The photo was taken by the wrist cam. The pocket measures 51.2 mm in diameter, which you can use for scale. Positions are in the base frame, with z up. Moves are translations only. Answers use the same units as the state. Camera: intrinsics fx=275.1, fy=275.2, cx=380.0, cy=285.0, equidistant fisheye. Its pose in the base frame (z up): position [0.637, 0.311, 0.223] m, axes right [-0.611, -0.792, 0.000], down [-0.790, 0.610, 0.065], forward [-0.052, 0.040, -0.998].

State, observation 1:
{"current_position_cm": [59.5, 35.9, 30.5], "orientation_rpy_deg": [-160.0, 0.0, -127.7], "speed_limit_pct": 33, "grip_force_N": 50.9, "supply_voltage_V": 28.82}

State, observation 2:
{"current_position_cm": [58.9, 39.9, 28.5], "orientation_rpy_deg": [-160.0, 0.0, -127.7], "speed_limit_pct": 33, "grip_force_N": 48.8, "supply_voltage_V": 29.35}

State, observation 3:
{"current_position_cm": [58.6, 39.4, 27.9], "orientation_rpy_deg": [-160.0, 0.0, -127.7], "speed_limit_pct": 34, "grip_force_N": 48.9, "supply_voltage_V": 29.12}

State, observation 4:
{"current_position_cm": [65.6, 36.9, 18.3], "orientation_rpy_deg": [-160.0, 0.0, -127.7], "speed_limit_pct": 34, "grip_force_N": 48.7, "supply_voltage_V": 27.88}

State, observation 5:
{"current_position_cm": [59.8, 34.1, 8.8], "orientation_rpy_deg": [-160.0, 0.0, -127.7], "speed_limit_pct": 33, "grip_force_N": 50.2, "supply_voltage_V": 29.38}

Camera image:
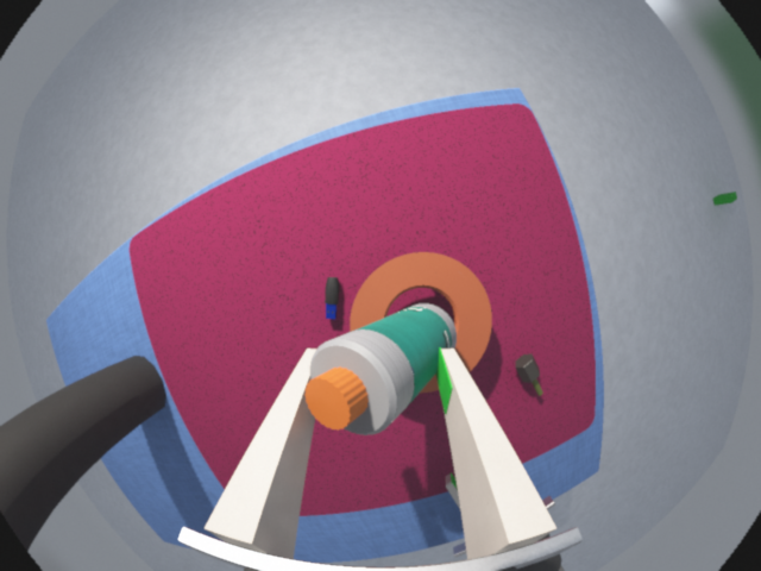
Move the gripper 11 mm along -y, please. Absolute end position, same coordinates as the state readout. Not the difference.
[59.8, 33.0, 8.8]

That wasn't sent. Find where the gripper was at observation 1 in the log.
[59.5, 35.9, 30.5]
